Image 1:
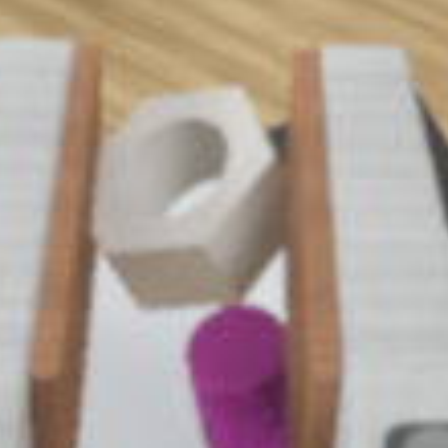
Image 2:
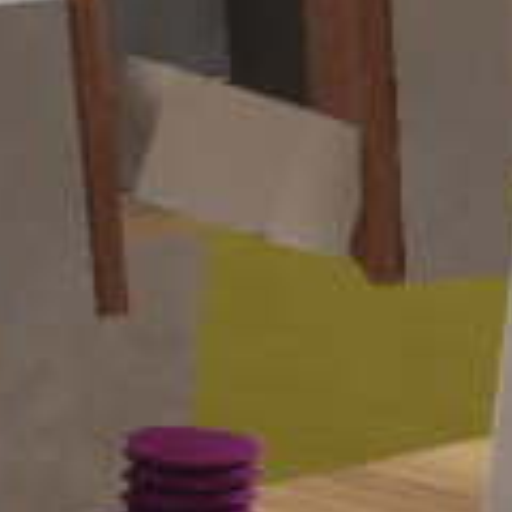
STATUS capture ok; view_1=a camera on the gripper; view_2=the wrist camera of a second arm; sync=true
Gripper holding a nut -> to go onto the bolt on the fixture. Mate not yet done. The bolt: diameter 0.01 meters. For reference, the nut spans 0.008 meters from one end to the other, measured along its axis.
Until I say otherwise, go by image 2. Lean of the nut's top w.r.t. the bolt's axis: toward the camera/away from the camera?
Away

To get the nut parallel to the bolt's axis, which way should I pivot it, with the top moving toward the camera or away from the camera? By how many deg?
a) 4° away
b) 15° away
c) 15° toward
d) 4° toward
d

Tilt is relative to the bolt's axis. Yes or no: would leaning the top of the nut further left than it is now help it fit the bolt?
yes

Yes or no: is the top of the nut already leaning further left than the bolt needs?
no
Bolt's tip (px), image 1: (236, 343)
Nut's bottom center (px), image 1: (211, 228)
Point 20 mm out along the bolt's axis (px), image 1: (204, 190)
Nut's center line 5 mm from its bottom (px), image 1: (189, 192)
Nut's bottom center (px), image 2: (214, 218)
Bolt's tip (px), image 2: (193, 439)
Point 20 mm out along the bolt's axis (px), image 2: (220, 150)
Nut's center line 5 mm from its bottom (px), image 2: (238, 146)
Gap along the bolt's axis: 15.4 mm
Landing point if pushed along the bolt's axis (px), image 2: (194, 439)
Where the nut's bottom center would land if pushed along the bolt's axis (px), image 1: (235, 344)

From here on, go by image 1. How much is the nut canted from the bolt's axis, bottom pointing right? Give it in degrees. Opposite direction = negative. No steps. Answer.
14

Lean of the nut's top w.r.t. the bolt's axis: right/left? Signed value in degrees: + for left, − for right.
14
